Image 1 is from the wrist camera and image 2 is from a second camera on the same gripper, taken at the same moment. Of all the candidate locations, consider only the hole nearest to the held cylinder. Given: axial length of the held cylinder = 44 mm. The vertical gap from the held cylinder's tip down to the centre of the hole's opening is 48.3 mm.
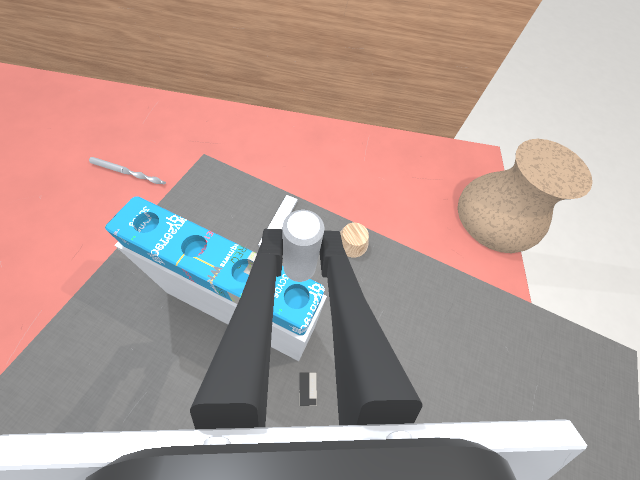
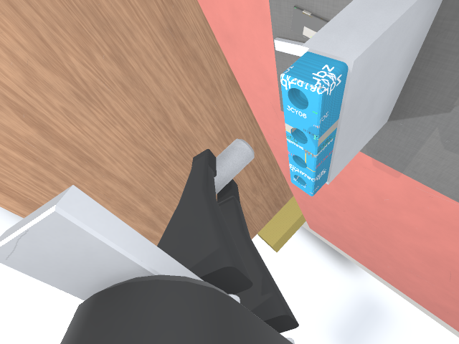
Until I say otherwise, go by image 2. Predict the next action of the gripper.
It's lined up and straight, so guide it straight in.
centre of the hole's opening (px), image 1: [296, 296]
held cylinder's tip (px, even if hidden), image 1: [299, 267]
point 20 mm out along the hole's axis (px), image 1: [297, 286]
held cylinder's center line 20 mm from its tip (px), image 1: [301, 251]
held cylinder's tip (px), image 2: [246, 146]
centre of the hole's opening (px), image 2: [297, 99]
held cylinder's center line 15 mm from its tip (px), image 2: [229, 162]
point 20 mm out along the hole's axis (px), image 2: [277, 118]
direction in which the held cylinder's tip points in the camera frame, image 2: [0.71, -0.68, 0.17]
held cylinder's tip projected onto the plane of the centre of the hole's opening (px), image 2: [297, 99]
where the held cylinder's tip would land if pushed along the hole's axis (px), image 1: [296, 296]
